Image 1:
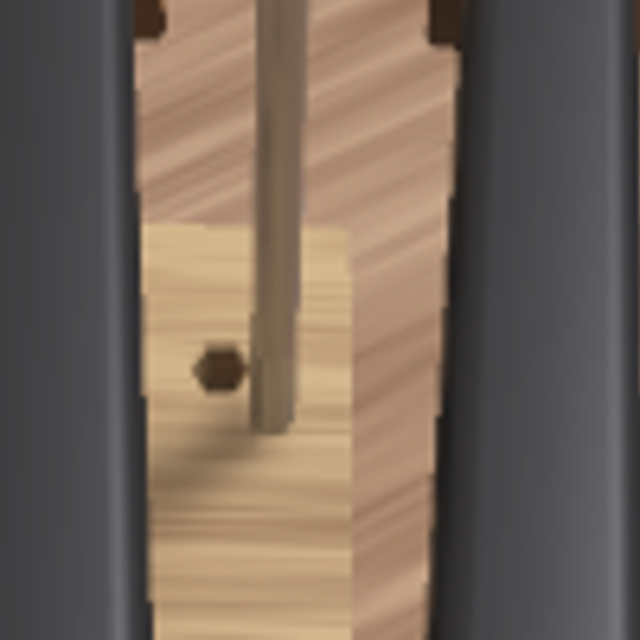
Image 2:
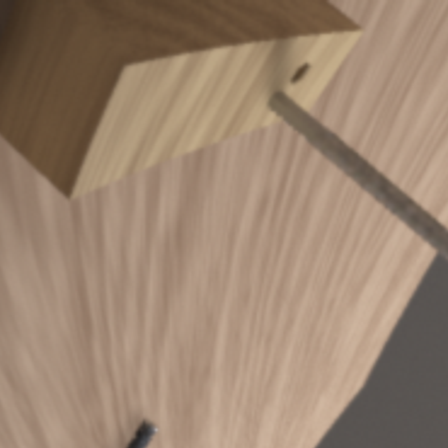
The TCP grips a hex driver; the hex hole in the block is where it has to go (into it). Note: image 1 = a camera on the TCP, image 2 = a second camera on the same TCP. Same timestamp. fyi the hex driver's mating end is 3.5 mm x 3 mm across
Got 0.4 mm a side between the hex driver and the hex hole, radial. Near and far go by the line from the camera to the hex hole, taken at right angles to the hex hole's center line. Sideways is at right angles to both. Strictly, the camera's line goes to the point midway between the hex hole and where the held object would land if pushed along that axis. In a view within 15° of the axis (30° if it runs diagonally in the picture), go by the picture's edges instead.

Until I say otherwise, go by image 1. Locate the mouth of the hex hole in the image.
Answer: (220, 368)
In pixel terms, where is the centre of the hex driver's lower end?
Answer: (272, 418)
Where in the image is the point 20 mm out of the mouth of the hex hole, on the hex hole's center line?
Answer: (221, 207)
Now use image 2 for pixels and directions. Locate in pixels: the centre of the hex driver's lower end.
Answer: (274, 98)
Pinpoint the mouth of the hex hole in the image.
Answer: (300, 73)
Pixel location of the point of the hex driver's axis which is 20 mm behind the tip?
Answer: (363, 173)
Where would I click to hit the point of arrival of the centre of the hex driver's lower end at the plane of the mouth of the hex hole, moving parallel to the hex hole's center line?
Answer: (273, 98)
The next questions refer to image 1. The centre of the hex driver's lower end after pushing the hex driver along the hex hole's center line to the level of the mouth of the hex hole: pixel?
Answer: (272, 419)
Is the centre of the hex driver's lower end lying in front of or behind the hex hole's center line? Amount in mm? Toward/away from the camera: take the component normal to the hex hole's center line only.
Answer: 4.1 mm in front
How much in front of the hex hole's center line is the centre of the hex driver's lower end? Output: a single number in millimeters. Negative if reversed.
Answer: 4.1
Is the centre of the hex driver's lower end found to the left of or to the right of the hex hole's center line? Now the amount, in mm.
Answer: 4.0 mm right
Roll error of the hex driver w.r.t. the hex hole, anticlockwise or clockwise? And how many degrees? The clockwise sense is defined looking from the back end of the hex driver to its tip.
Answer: Can't tell exactly from this view: somewhere between 21° clockwise and 16° anticlockwise. I'd look again from closer, or from another side.
